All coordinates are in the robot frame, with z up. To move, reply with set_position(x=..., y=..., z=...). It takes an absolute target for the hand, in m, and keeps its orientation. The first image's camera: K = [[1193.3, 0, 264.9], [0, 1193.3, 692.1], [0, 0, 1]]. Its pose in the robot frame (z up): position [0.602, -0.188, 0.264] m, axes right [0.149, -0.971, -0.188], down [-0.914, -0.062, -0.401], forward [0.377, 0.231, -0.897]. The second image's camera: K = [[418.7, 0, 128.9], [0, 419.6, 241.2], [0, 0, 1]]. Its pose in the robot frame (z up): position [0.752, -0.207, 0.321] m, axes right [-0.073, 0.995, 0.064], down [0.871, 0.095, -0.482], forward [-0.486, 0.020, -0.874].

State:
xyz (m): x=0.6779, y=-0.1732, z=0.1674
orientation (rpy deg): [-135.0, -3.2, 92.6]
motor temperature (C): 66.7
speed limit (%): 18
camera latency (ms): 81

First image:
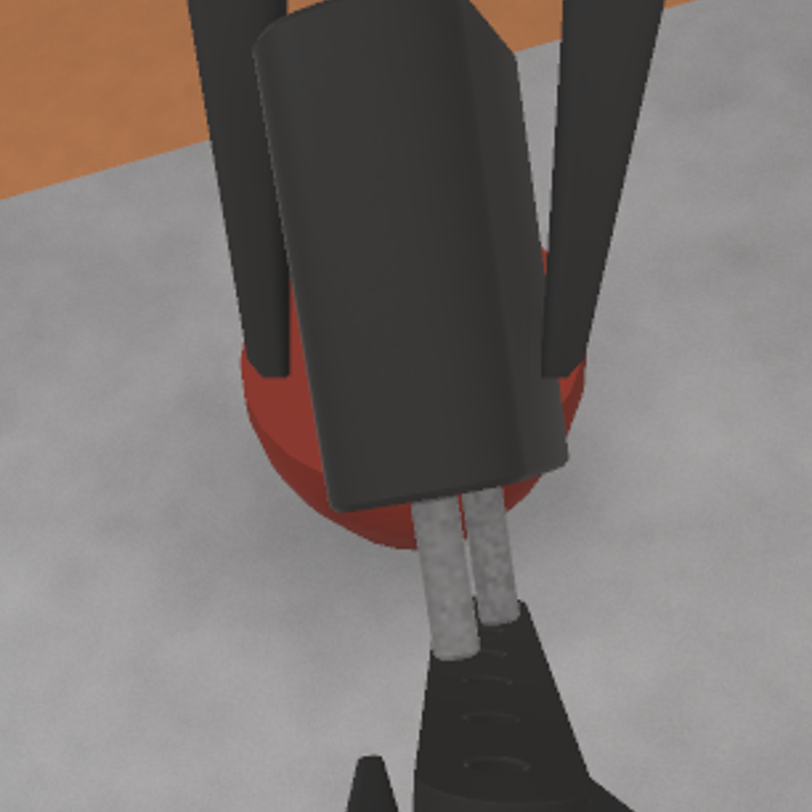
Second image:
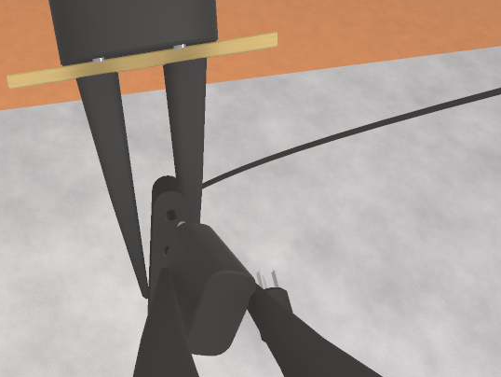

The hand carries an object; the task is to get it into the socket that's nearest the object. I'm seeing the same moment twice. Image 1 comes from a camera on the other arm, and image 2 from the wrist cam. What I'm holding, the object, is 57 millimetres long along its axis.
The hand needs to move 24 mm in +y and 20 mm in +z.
set_position(x=0.6779, y=-0.1492, z=0.1874)
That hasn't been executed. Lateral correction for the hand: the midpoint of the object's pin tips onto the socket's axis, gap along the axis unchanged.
set_position(x=0.6779, y=-0.1751, z=0.1674)
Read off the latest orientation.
[-135.0, -3.2, 92.6]
